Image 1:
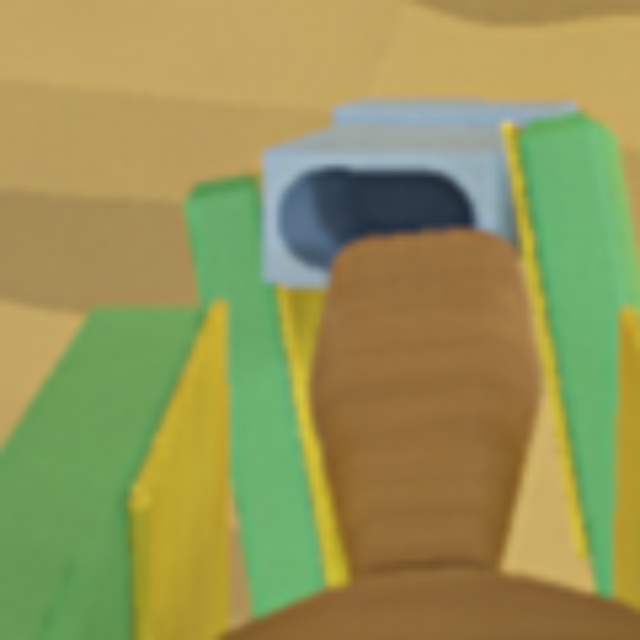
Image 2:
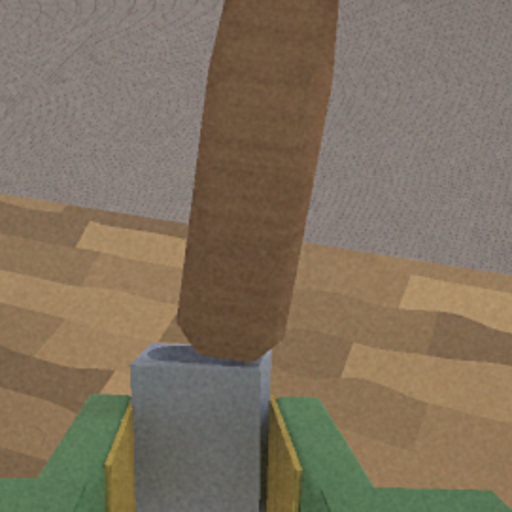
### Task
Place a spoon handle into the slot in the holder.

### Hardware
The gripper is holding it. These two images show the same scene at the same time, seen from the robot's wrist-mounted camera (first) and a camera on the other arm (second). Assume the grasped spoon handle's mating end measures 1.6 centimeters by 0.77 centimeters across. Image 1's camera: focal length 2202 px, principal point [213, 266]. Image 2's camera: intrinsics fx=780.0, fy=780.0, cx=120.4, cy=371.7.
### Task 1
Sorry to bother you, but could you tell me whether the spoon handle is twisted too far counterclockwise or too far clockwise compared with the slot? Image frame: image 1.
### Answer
Counterclockwise
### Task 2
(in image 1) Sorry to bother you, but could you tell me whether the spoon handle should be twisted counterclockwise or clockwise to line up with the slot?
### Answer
Clockwise
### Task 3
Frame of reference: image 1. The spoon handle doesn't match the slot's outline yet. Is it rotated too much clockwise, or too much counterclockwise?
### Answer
It's rotated too much counterclockwise.
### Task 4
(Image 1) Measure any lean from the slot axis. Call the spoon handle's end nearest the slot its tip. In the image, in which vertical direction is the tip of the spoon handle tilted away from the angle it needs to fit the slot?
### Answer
Up
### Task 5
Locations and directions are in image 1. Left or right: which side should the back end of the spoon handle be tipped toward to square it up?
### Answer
Left
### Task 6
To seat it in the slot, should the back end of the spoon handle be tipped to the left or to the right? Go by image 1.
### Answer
left
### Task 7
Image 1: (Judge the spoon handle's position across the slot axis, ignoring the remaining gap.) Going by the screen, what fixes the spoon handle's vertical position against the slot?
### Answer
Bring it higher
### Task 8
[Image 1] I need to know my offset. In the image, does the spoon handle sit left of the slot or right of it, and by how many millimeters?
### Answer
Right of it, 4.5 mm
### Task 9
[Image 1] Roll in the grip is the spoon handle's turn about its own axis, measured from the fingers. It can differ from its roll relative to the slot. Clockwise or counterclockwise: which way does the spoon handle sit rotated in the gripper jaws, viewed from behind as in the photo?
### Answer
Counterclockwise
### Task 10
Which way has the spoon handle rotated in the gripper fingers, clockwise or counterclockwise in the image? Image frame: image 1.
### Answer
Counterclockwise
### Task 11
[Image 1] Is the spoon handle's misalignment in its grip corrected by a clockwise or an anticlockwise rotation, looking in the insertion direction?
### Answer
Clockwise
